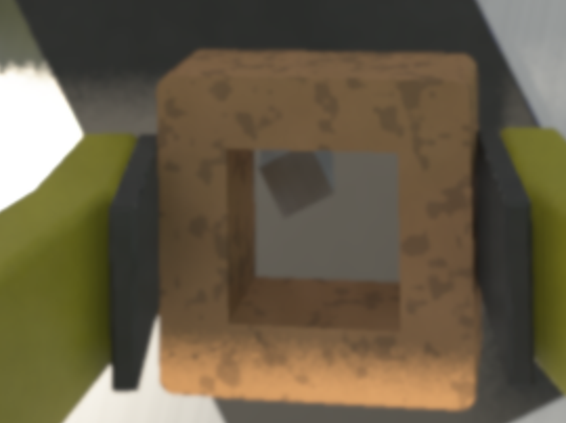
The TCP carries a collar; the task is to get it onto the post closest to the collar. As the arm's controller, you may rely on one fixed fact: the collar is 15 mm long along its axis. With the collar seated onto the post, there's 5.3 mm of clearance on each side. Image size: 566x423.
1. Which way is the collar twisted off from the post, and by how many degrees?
Clockwise, 26°

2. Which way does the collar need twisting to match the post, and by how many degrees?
Counterclockwise, 26°

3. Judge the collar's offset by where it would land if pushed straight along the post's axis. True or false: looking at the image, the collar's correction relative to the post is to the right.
False

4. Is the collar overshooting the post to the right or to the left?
right

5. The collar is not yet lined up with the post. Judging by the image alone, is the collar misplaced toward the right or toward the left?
Toward the right

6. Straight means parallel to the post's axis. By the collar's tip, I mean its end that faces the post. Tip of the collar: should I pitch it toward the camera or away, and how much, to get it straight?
Toward, 2°

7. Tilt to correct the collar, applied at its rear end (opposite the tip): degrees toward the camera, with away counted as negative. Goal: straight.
-2°

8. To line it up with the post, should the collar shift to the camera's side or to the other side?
the other side

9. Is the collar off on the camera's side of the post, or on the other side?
the camera's side

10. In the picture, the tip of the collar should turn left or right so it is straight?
left
